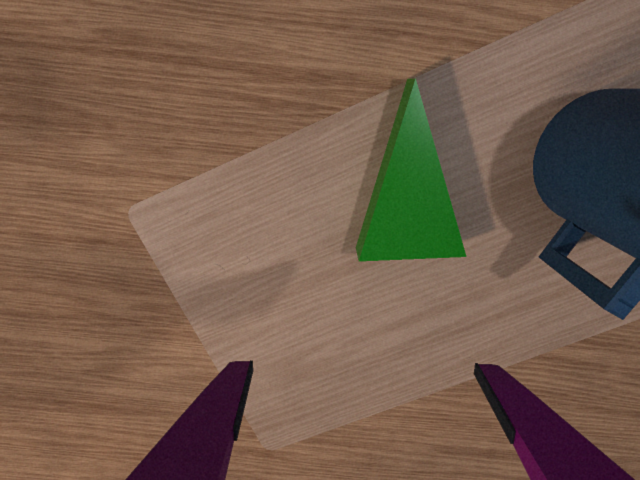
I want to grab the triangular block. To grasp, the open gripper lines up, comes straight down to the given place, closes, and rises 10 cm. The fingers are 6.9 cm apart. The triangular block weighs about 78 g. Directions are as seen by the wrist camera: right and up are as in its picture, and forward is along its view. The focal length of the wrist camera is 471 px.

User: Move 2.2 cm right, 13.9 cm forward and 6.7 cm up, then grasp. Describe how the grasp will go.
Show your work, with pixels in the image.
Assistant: Open fingertips: (321, 193) and (434, 195)
Their height above the table: 1.2 cm
Way in: a finger hits the triangular block at (441, 197).
Answer: A finger hits the triangular block on the way in.

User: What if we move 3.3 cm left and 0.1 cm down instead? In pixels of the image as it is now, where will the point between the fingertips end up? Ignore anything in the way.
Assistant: (257, 370)

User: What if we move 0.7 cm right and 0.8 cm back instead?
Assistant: (390, 373)

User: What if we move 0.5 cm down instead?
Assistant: (363, 382)

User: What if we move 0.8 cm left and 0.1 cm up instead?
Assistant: (337, 363)
